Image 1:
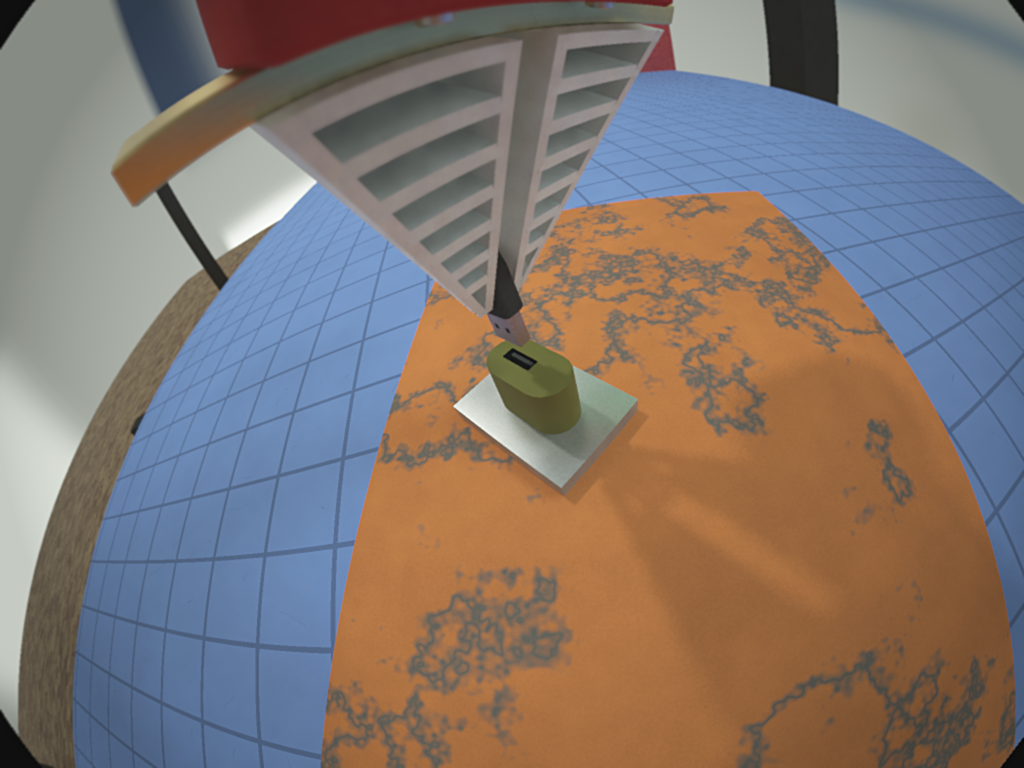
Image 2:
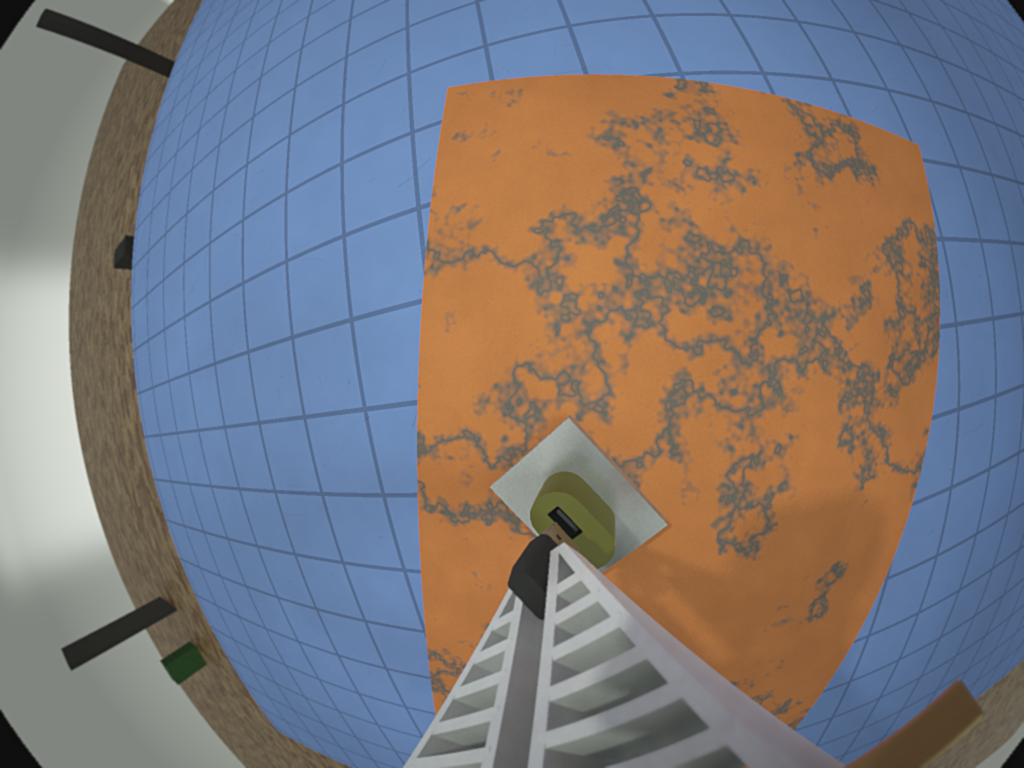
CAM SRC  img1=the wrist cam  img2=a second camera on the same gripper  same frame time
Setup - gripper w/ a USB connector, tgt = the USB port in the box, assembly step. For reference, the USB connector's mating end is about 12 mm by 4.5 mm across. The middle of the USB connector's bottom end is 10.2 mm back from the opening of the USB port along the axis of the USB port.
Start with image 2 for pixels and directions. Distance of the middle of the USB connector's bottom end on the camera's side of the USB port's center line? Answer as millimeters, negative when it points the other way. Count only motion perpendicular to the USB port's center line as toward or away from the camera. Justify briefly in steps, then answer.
Image 2: tip at (562, 539), USB port at (565, 523)
Image 1: tip at (513, 337), USB port at (519, 358)
Let g be the gap along the axis, d the offset away from image 2's camera, and s the offset to the right in image 2
s ≈ 0.7 mm
In image 2 it looks 5.1 mm out along the axis: 0.46 g + 0.89 d - 0.01 s = 5.1
In image 1 it looks 6.9 mm out along the axis: 0.73 g - 0.62 d - 0.28 s = 6.9
Solving: g = 10.1 mm, d = 0.5 mm
=> -0.5

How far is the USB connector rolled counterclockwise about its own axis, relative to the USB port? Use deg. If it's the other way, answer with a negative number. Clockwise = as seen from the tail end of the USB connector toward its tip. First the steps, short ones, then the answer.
Across its tip, its midline runs from (550, 525) to (575, 553)
Matched to the USB port, that would run from (549, 525) to (575, 553)
So it's rolled about 1° clockwise
=> -1

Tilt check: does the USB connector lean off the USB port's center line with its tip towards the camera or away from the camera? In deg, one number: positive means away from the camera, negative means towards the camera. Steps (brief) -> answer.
If it were straight, the USB connector would be seen about 30° from end-on
It's seen about 28° from end-on
Its tail end leans 30 - 28 = 2° towards the camera, so its tip points away from the camera
=> 2

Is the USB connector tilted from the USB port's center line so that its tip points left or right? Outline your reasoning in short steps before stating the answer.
Tip at (562, 539)
30 mm back along its center line: (536, 592)
If it were straight, that would be at (545, 598)
The difference has a component of 11.0 px left
At about 4.27 px/mm, that's 11.0 / 4.27 = 2.6 mm
Its tail end leans asin(2.6 / 30) = 5° that way, so its tip points right
=> right
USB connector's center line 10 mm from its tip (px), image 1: (502, 312)
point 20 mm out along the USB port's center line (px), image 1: (503, 312)
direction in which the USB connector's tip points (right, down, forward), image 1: [0.32, 0.67, 0.67]
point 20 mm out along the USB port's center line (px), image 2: (556, 554)
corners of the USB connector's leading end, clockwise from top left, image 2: (544, 529), (555, 521), (581, 549), (569, 557)
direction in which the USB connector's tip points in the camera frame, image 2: [0.30, -0.04, 0.95]
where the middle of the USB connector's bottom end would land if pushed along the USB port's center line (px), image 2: (566, 525)
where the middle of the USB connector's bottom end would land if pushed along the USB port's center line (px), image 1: (521, 359)
